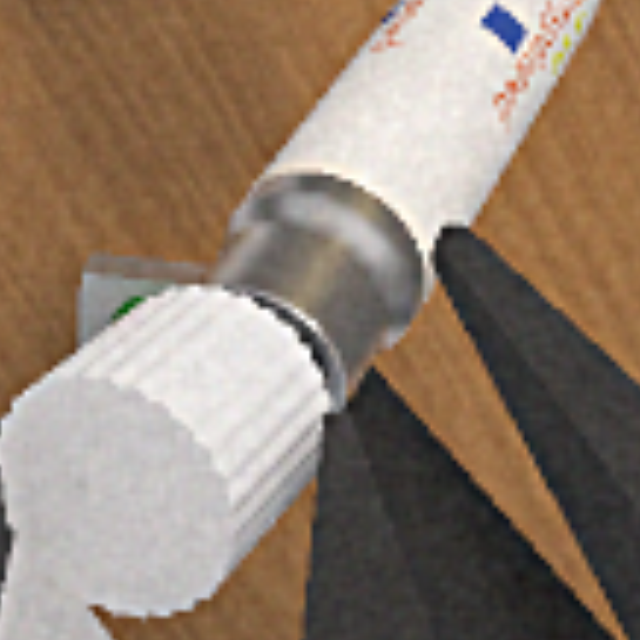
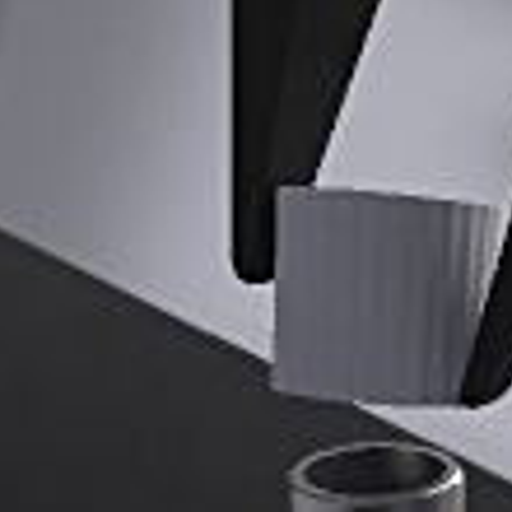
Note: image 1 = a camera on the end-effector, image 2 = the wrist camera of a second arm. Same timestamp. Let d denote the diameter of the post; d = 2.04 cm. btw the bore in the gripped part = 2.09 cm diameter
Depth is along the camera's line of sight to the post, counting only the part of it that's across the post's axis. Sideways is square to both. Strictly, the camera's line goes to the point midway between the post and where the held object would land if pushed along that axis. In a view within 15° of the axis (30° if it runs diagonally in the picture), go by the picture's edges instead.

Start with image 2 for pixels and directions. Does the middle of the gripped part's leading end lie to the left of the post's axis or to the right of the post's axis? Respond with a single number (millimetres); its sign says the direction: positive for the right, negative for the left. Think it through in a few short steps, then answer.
Leading end at [381, 395], post at [375, 470]
Gap along the axis ≈ 8.4 mm
Pushed straight on, it lands at [385, 464]
Its miss has a component of 11.2 px to the right
Scale that way ≈ 8.55 px/mm
Offset = 11.2 / 8.55 = 1.3 mm
=> 1.3
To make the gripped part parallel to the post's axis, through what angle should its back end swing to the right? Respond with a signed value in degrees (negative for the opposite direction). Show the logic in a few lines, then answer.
Leading end at [381, 395]
20 mm back along its center line: [390, 215]
If it were straight, that would be at [369, 216]
The difference has a component of 21.9 px to the right
At about 9.11 px/mm, that's 21.9 / 9.11 = 2.4 mm
Its back end leans asin(2.4 / 20) = 7° that way, so its leading end points to the left
=> -7
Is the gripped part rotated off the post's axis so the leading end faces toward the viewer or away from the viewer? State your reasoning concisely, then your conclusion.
If it were straight, the gripped part would be seen about 74° from end-on
It's seen about 85° from end-on
Its back end leans 85 - 74 = 11° away from the viewer, so its leading end points toward the viewer
=> toward
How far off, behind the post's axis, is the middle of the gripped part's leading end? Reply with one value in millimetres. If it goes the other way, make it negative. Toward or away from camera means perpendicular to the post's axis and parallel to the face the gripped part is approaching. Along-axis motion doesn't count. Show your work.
Image 2: leading end at [381, 395], post at [375, 470]
Image 1: leading end at [219, 399], post at [255, 367]
Let g be the gap along the axis, d the offset away from image 2's camera, and s the offset to the right in image 2
s ≈ 1.3 mm
In image 2 it looks 8.5 mm out along the axis: 0.94 g + 0.33 d = 8.5
In image 1 it looks -1.2 mm across the axis (right is positive): -0.9 d + 0.43 s = -1.2
Solving: g = 8.4 mm, d = 2.0 mm
=> 2.0
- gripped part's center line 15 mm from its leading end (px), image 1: [146, 466]
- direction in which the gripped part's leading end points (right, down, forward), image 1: [0.34, -0.41, 0.84]
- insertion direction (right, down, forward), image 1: [0.34, -0.61, 0.72]
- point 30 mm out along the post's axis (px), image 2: [356, 204]
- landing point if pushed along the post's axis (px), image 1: [253, 349]
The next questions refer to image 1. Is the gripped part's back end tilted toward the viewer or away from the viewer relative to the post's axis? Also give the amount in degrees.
11 deg toward
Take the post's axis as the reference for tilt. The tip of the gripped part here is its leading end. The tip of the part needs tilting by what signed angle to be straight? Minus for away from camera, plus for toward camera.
+11°
